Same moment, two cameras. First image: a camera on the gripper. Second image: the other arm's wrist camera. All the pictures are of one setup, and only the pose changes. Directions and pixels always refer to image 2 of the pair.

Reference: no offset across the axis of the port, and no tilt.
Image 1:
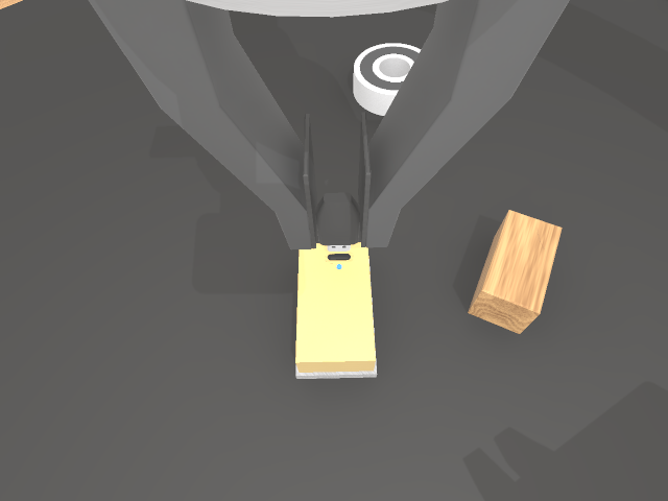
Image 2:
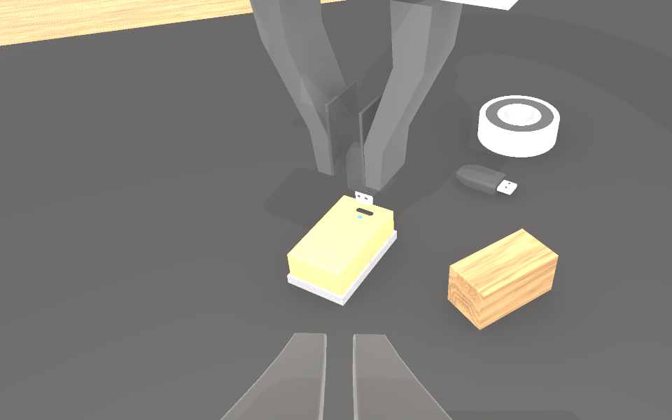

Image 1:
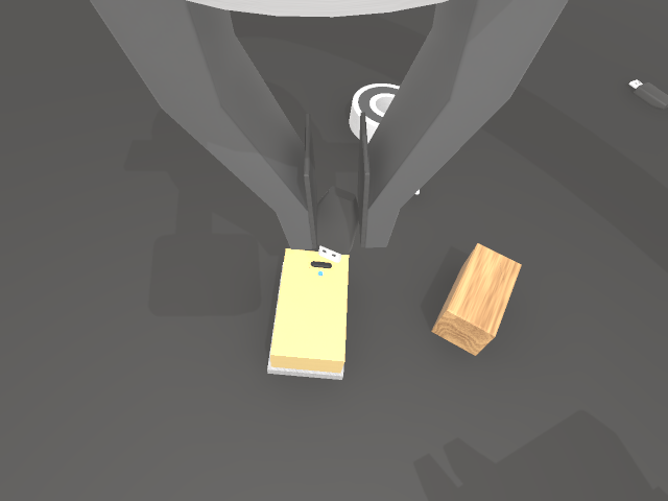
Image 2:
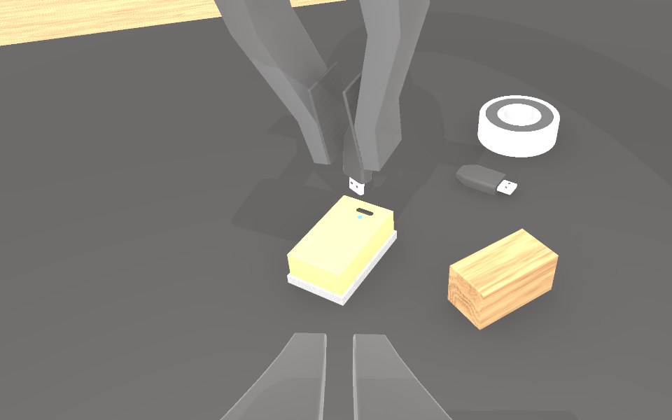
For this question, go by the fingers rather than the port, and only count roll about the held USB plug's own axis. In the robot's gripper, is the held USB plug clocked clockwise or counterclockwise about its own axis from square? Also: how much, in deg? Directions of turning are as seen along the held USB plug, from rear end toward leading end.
clockwise, 24.1 deg
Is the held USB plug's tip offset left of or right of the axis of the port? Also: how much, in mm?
left, 3 mm
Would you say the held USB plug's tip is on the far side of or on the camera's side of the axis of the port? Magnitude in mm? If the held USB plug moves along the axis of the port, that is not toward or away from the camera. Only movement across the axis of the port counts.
camera's side, 8 mm
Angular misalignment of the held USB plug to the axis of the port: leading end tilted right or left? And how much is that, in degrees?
left, 5.1 deg
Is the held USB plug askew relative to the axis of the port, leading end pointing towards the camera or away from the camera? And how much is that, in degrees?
towards, 5.5 deg
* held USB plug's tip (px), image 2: [356, 190]
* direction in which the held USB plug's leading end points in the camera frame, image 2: [-0.02, 0.83, 0.56]

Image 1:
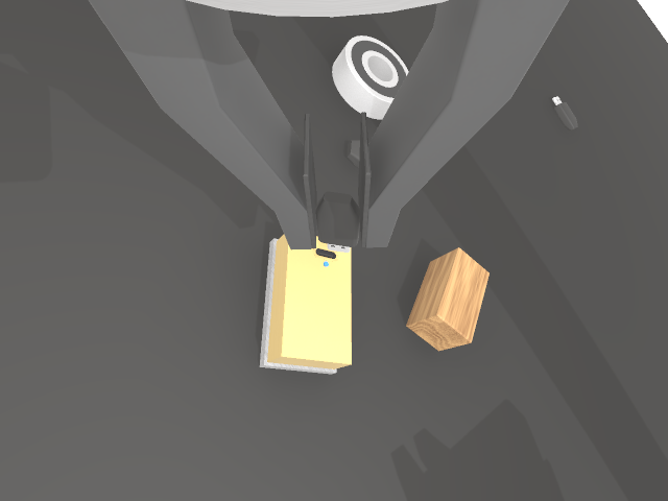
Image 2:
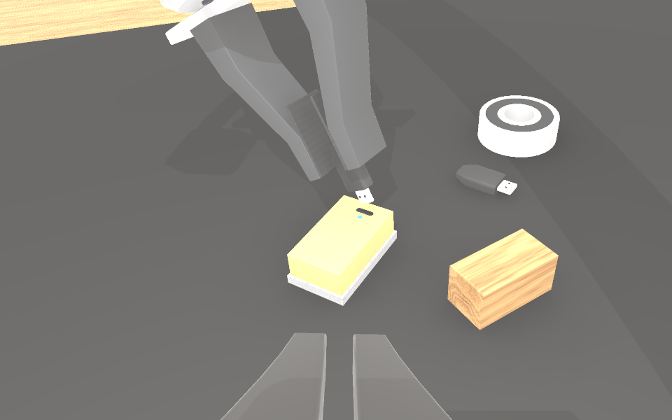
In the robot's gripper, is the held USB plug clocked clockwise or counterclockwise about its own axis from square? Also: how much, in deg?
clockwise, 12.0 deg
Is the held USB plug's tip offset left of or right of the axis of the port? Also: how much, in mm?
right, 1 mm
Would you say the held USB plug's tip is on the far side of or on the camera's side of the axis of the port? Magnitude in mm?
camera's side, 1 mm
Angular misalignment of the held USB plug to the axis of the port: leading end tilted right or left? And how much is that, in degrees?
right, 22.0 deg
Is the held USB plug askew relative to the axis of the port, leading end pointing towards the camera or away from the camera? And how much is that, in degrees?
towards, 23.2 deg
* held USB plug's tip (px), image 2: [367, 202]
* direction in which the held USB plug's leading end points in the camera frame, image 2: [0.43, 0.87, 0.24]
